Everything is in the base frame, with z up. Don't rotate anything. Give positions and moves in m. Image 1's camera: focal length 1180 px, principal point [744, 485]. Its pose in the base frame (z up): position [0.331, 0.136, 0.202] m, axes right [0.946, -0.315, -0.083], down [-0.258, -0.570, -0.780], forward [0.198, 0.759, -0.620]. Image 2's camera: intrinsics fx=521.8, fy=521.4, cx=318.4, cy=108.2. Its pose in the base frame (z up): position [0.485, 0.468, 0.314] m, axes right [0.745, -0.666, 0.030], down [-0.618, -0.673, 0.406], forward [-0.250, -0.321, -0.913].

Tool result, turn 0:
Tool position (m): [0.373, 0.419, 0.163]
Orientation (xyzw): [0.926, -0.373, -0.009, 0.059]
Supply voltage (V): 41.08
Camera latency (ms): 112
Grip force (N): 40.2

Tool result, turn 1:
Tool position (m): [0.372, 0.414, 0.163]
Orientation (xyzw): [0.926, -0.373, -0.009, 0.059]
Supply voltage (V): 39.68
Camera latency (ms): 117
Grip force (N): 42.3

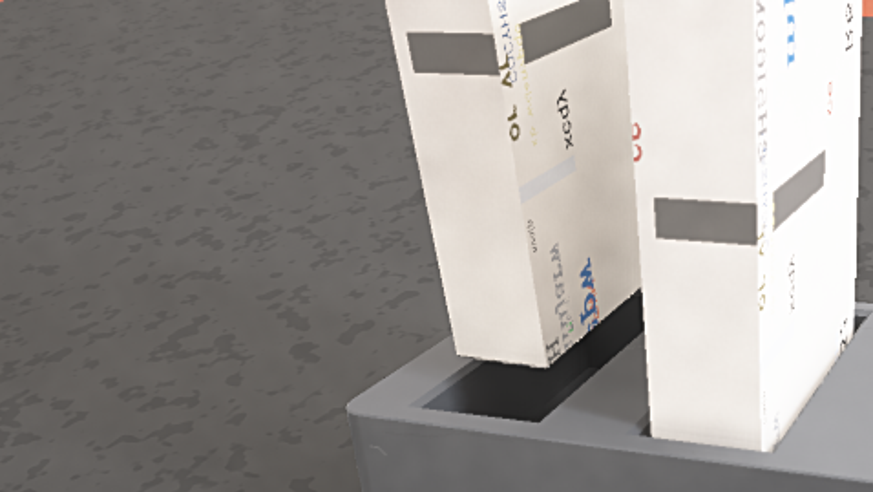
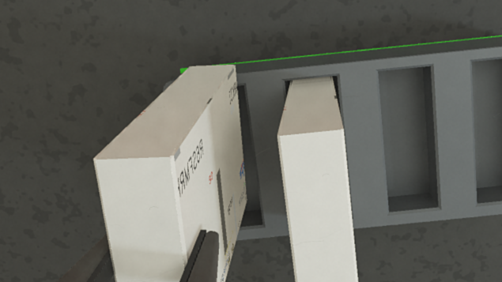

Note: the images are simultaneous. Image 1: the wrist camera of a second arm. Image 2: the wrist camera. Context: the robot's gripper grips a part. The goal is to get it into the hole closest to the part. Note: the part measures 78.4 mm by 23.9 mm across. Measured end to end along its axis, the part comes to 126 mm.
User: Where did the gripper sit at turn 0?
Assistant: [0.373, 0.419, 0.163]
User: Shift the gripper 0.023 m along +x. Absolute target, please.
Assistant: [0.395, 0.414, 0.163]
